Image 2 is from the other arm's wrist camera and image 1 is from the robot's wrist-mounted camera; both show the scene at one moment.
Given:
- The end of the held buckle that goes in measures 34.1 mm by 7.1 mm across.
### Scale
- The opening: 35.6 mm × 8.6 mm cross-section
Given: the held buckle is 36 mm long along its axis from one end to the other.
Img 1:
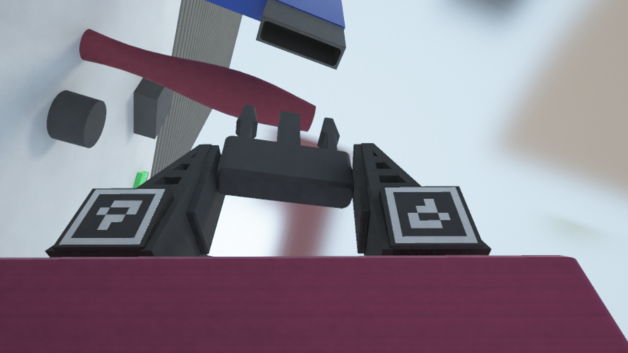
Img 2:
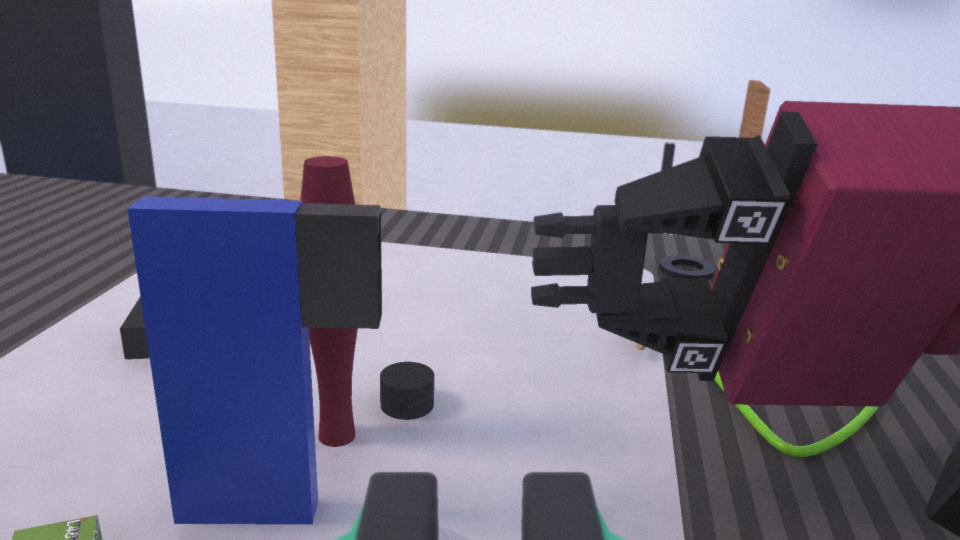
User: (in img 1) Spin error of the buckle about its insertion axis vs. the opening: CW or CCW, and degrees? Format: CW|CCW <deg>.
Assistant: CCW 9.1
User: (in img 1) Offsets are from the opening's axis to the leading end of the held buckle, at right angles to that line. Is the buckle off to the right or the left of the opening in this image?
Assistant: The left
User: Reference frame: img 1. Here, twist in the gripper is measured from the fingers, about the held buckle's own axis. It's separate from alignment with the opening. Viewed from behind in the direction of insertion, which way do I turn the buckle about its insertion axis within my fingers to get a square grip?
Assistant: Anticlockwise
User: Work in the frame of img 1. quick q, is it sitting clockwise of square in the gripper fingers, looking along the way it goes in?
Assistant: yes
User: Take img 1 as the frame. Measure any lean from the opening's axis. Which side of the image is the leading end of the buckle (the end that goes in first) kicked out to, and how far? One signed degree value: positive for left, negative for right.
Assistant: 2.8°
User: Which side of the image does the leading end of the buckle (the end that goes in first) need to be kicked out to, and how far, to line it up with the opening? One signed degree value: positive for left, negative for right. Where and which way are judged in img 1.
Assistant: -2.8°
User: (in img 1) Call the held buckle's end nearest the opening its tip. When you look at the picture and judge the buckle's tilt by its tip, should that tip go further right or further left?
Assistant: The tip should go further right.
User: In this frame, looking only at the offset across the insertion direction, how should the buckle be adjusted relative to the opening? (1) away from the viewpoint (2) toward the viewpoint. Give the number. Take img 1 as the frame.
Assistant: 2
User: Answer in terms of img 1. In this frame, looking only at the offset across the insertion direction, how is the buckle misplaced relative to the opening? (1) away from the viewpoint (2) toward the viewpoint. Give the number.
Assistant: 1
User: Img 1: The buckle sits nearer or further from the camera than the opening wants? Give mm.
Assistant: Further, 7.5 mm.
